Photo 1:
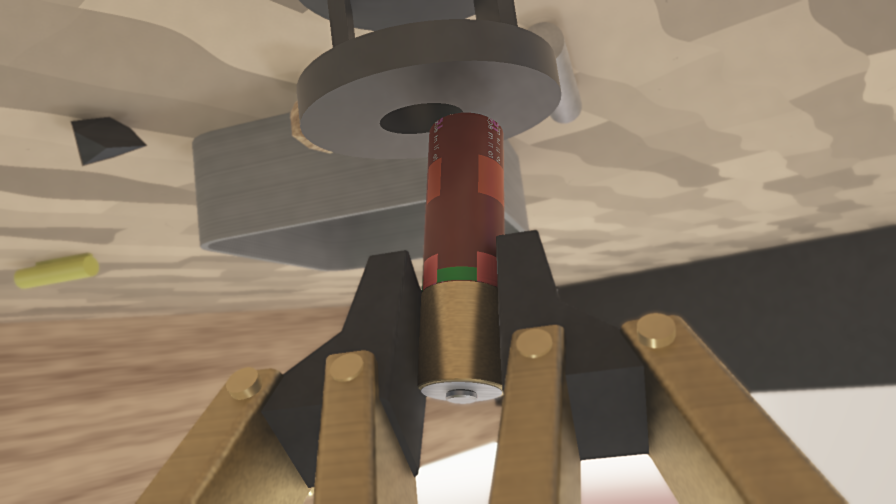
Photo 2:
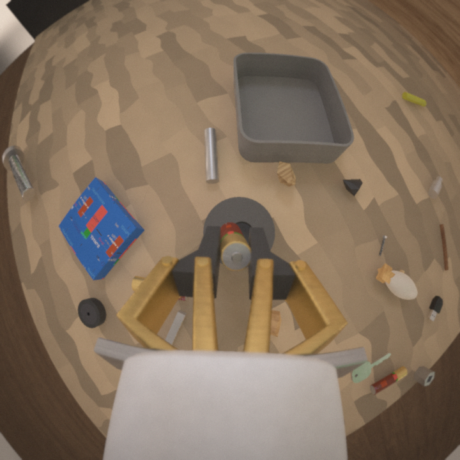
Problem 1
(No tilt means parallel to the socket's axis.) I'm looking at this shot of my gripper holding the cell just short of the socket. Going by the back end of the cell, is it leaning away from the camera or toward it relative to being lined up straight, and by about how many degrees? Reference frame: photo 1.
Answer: Toward the camera, 18°

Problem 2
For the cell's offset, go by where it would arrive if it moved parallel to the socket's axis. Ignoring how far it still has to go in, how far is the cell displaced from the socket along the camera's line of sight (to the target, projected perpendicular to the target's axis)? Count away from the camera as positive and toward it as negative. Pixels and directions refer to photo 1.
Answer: -1.6 mm

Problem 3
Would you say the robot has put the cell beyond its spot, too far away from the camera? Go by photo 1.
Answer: No

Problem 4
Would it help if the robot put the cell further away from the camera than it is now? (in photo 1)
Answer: Yes

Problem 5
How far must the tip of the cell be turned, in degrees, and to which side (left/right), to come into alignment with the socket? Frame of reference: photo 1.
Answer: 8 degrees, left

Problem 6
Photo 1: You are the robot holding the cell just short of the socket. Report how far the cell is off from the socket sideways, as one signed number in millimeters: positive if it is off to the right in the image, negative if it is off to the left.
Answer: +8.2 mm

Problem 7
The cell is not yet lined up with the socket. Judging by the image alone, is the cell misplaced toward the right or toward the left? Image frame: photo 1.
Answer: Toward the right

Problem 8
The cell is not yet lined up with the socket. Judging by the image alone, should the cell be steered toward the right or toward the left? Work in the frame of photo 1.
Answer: Toward the left
